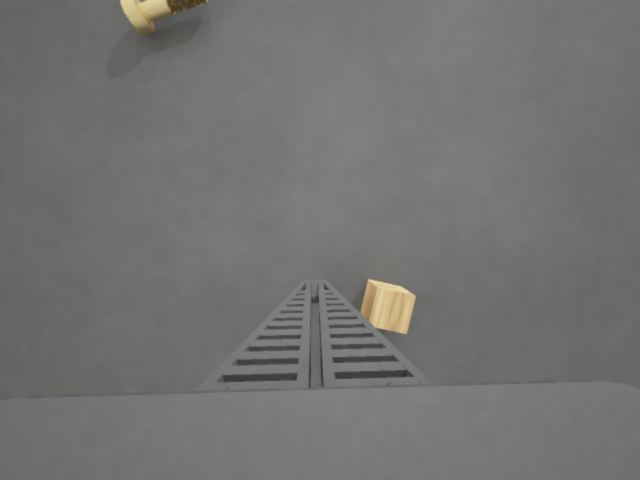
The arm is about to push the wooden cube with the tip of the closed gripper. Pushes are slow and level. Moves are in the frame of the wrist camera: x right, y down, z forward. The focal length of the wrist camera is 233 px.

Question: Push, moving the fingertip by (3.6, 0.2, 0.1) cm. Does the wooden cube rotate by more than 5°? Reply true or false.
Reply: true

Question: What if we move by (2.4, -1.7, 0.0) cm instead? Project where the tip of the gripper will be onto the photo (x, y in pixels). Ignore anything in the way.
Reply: (356, 252)
